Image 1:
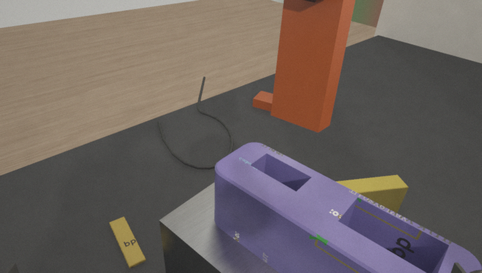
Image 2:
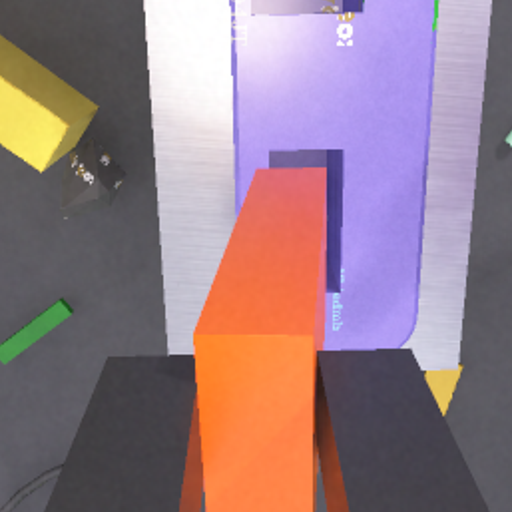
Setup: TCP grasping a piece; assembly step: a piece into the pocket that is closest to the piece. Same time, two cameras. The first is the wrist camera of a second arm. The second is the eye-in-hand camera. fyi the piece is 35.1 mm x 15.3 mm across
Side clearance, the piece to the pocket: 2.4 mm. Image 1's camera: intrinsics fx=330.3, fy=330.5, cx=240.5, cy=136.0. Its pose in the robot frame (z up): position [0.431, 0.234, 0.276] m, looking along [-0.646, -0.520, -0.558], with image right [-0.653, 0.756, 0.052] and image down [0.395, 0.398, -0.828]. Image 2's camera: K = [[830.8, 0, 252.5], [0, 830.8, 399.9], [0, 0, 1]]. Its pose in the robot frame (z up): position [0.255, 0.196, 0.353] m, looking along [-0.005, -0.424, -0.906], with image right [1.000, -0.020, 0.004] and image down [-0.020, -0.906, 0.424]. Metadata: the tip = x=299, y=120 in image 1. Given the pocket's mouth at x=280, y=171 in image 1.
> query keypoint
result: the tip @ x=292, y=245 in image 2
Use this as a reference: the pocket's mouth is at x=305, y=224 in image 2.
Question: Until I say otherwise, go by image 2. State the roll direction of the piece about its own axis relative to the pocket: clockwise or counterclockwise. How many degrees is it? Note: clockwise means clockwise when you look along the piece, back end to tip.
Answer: Counterclockwise, 0.6°

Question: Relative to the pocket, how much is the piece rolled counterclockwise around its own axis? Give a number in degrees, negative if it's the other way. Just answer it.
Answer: +0.6

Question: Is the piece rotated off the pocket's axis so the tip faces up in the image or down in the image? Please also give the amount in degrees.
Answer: Up, 4.2°

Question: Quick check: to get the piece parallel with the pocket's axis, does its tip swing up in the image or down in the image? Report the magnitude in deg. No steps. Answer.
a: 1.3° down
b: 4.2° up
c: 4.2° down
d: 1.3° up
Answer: c

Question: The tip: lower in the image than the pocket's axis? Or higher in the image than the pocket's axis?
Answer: Higher

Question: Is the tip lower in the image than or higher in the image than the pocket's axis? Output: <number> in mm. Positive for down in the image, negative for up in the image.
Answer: -5

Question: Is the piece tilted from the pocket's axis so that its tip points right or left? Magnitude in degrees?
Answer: Right, 5.8°

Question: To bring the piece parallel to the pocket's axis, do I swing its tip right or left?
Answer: Left
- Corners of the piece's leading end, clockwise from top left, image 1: x=270, y=115, x=283, y=109, x=329, y=125, x=318, y=132
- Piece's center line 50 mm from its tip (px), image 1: x=312, y=41
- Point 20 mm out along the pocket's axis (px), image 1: x=283, y=148
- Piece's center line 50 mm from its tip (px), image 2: x=276, y=338
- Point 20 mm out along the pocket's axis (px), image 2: x=310, y=242
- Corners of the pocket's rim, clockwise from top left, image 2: x=268, y=150, x=344, y=148, x=340, y=293, x=270, y=294
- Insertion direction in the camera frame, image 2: [0.00, -0.42, 0.91]
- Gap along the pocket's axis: 42 mm
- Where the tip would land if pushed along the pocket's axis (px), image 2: x=285, y=206
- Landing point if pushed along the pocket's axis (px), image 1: x=290, y=170
